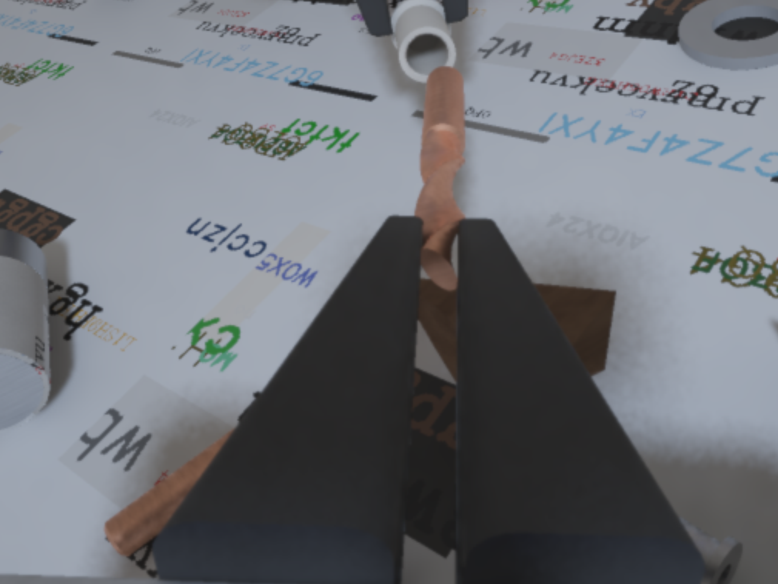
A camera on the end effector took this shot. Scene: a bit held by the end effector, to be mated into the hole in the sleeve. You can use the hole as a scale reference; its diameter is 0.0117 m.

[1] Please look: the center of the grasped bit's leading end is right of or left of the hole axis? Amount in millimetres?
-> right, 3 mm
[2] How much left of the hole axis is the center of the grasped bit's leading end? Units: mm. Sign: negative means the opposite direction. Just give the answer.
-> -3
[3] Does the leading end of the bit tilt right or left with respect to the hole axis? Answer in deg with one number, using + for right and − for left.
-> 6.6
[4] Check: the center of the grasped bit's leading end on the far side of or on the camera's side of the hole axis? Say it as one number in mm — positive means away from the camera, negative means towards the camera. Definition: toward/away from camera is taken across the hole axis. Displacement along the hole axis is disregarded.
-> 5
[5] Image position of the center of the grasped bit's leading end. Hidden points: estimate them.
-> (445, 82)
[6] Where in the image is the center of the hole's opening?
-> (427, 55)
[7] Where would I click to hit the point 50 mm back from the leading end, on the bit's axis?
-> (442, 167)
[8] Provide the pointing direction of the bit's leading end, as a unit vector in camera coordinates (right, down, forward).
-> [0.01, -0.52, 0.86]
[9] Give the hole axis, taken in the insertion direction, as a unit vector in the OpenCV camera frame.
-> [-0.10, -0.50, 0.86]
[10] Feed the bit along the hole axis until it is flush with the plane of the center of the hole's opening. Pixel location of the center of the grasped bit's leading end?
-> (441, 69)
